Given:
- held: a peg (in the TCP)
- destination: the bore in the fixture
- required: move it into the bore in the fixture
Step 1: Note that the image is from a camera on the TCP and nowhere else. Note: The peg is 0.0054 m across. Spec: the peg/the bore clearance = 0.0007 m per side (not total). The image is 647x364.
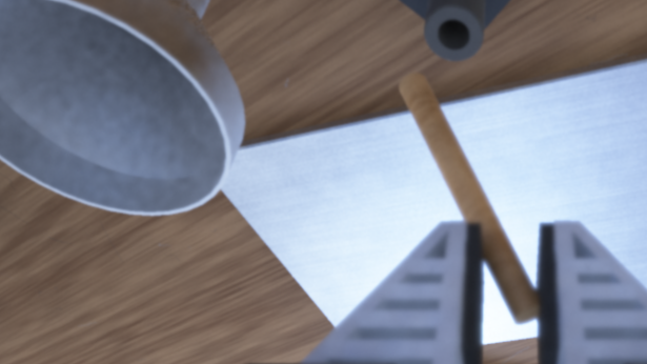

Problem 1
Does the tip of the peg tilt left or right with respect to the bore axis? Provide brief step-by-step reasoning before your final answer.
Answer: Tip at (412, 84)
50 mm back along its center line: (522, 300)
If it were straight, that would be at (378, 292)
The difference has a component of 146.3 px right
At about 6.74 px/mm, that's 146.3 / 6.74 = 21.7 mm
Its rear end leans asin(21.7 / 50) = 26° that way, so its tip points left
Answer: left
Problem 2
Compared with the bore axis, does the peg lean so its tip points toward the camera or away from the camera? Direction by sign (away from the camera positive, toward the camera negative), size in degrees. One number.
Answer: -5
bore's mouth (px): (453, 35)
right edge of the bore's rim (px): (469, 38)
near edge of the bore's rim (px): (456, 19)
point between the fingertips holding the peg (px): (510, 252)
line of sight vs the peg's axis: 45 degrees
